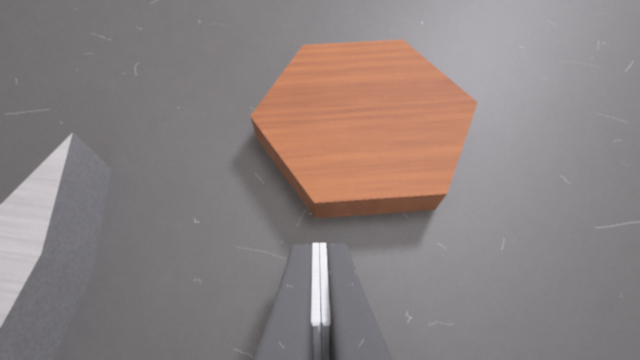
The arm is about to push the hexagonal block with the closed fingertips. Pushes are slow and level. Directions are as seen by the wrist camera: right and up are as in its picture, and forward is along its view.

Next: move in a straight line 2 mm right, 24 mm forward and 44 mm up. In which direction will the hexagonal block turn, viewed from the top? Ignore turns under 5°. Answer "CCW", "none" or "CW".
CW

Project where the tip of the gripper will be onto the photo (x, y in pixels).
(324, 130)

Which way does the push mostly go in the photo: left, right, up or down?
up

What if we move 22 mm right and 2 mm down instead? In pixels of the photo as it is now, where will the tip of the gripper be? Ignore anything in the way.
(390, 270)
